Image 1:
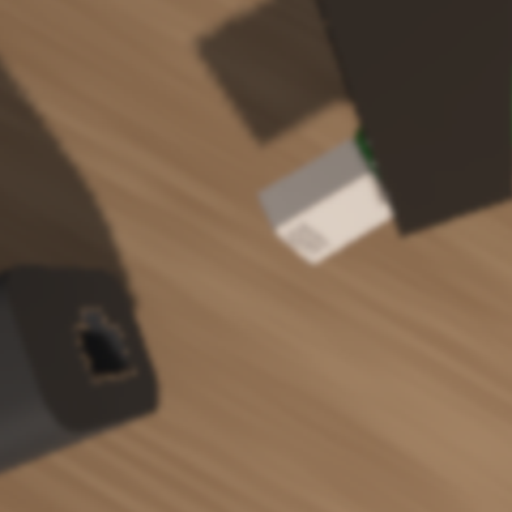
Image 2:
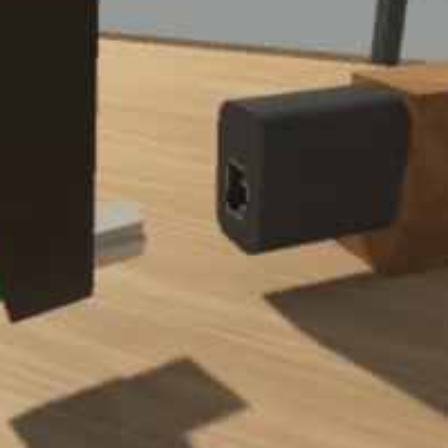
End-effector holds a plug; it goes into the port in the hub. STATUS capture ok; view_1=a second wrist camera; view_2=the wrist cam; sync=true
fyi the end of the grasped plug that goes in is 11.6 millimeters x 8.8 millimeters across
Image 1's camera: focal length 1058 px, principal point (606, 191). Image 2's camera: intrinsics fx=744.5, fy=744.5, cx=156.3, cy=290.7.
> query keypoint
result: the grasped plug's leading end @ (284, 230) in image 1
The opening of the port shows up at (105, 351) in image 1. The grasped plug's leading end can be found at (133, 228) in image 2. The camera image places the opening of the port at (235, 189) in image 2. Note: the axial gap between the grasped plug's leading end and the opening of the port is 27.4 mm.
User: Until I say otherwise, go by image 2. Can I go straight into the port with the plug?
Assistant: No. Tilt the plug's tail end 4° up in the image and 9° away from the camera, pivoting on its tip. Twist it 24° counterclockwise, as seen from its tail end. Move the plug 4.7 mm up in the image and 5.3 mm away from the camera. Then slide it straight in.
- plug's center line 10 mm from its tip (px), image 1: (347, 192)
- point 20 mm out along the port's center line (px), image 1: (246, 296)
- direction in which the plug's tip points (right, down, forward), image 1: [-0.85, 0.52, -0.07]
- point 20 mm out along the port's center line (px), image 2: (154, 203)
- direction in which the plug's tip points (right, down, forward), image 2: [0.85, -0.27, 0.45]
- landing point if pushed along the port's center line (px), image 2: (248, 208)
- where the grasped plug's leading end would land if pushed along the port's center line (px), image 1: (95, 303)
